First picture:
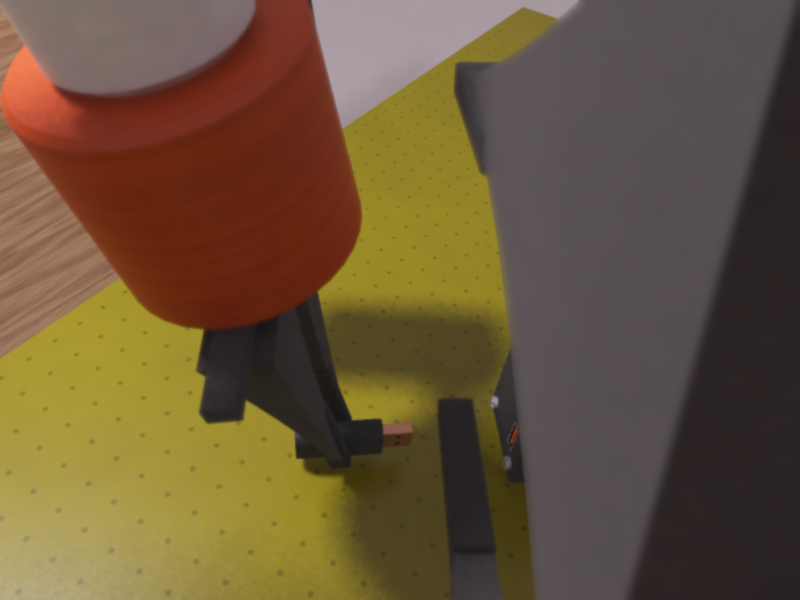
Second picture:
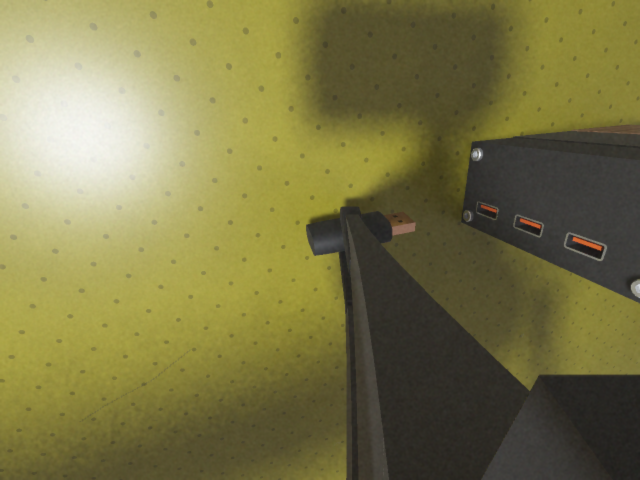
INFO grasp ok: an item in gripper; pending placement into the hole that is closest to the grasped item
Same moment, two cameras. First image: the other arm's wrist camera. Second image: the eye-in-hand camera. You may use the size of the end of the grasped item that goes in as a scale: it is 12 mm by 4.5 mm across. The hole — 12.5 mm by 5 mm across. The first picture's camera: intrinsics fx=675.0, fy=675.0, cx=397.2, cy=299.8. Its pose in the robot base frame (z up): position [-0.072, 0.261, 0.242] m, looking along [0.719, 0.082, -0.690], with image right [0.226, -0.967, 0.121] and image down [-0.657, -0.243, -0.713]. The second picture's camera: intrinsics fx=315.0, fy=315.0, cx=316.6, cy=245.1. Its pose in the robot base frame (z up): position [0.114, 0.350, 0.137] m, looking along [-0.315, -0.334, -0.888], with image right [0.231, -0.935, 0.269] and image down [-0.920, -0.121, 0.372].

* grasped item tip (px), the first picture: (411, 434)
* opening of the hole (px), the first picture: (512, 436)
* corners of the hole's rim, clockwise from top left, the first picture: (515, 422), (517, 433), (510, 450), (508, 440)
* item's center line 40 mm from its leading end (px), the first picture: (311, 440)
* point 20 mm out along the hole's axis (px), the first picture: (465, 436)
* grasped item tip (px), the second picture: (409, 221)
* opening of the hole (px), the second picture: (486, 210)
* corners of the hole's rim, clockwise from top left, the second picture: (478, 202), (497, 209), (495, 219), (476, 211)
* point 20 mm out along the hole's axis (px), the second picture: (450, 216)
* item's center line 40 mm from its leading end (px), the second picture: (324, 237)
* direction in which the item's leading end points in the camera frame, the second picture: [0.97, -0.19, 0.16]
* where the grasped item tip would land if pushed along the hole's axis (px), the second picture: (486, 208)
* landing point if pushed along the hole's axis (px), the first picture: (512, 435)
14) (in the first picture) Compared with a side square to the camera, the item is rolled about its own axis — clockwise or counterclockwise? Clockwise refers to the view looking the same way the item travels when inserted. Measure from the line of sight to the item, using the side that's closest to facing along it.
counterclockwise
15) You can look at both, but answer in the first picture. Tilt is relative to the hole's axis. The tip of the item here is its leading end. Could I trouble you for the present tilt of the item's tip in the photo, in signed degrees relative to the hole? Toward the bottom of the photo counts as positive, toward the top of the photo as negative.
-4°
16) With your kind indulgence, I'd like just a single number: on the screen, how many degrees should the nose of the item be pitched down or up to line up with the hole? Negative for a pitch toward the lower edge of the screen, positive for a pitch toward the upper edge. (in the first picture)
-4°
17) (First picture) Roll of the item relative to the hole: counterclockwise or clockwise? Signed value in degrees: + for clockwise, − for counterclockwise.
7
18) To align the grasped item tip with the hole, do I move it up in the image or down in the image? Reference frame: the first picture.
down
